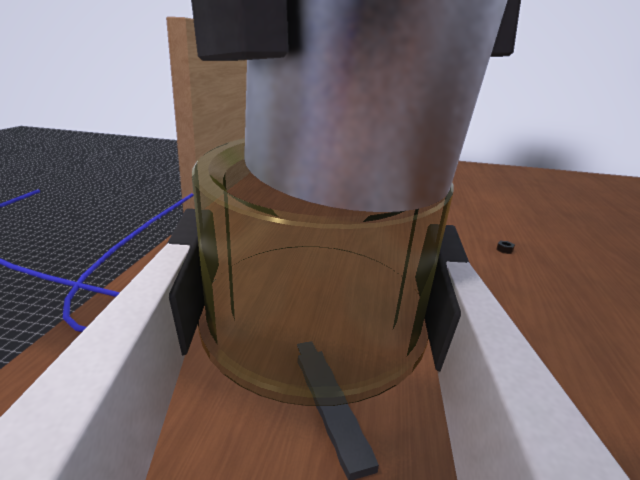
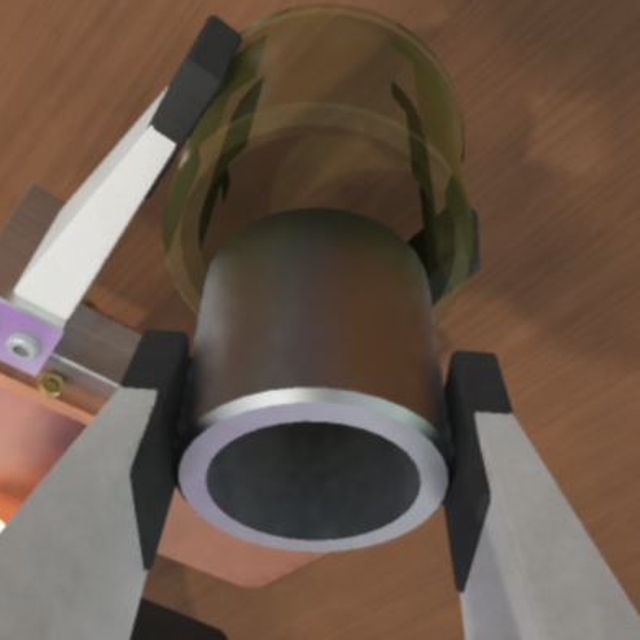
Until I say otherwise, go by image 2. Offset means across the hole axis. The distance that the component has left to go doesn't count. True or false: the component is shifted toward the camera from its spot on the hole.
False

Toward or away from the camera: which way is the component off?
Away from the camera

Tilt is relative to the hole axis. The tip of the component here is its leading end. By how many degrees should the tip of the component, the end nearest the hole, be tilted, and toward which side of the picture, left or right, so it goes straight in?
2° to the right

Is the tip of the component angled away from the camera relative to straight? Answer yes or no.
no
